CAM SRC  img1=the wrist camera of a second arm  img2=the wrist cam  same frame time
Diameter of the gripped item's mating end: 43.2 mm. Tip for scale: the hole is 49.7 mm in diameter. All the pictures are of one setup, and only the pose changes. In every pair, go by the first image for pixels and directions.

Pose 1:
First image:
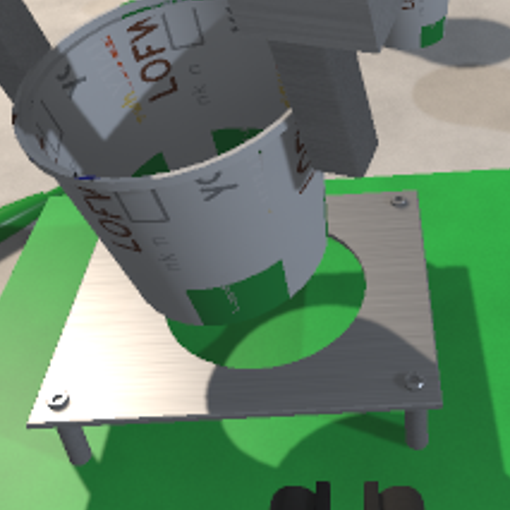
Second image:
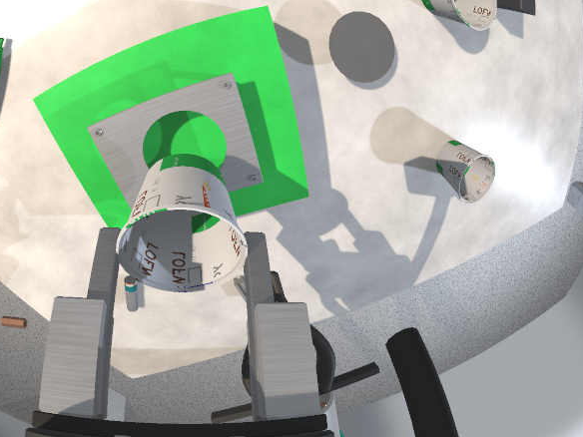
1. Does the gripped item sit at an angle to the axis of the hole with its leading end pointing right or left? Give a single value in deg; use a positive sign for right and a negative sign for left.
+5.5
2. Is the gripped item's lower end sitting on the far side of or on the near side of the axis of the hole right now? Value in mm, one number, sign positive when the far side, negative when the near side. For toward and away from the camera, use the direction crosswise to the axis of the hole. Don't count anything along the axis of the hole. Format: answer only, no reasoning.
-10
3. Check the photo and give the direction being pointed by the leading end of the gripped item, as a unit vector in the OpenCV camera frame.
[0.14, 0.75, 0.65]

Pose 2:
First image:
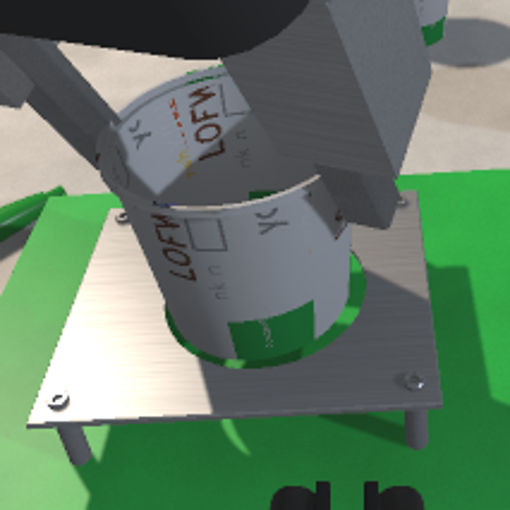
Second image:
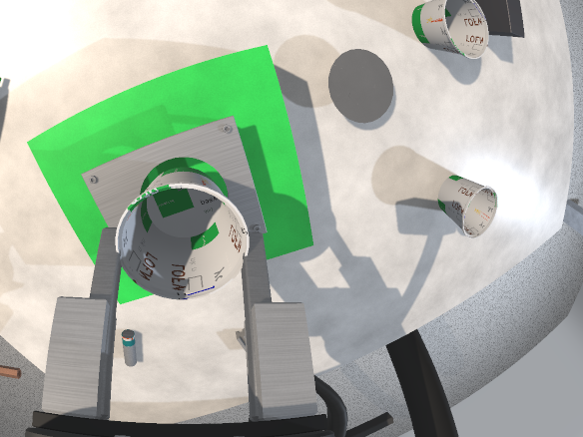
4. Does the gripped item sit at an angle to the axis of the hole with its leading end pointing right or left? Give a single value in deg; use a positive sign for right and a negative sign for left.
0.0
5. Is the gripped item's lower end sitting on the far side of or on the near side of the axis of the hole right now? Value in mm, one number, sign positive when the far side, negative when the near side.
-2
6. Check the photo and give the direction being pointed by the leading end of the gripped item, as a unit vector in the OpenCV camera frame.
[0.08, 0.84, 0.54]
